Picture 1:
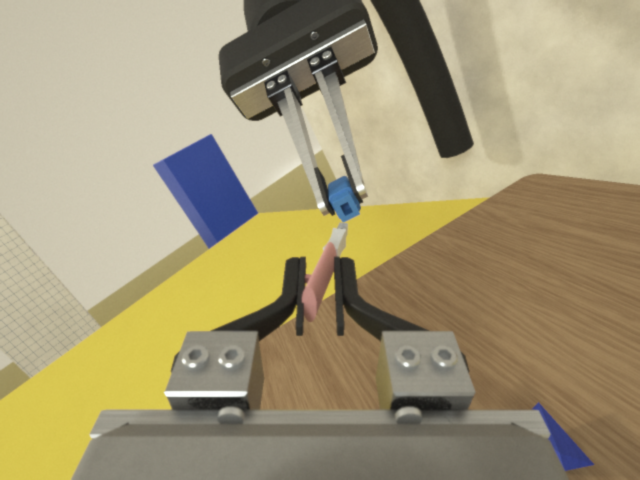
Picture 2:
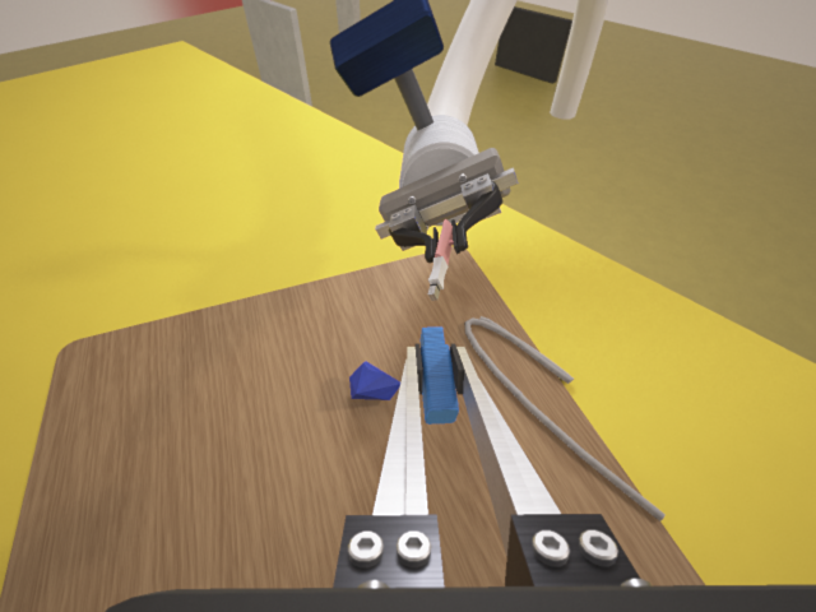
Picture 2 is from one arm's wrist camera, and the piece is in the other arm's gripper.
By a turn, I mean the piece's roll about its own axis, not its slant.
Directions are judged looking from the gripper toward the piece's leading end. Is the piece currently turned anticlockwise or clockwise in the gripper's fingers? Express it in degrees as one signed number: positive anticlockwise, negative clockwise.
+1.0

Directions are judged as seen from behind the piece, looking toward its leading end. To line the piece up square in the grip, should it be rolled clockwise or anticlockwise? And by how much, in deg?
1.0° clockwise

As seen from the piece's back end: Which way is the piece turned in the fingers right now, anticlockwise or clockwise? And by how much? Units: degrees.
1.0° anticlockwise
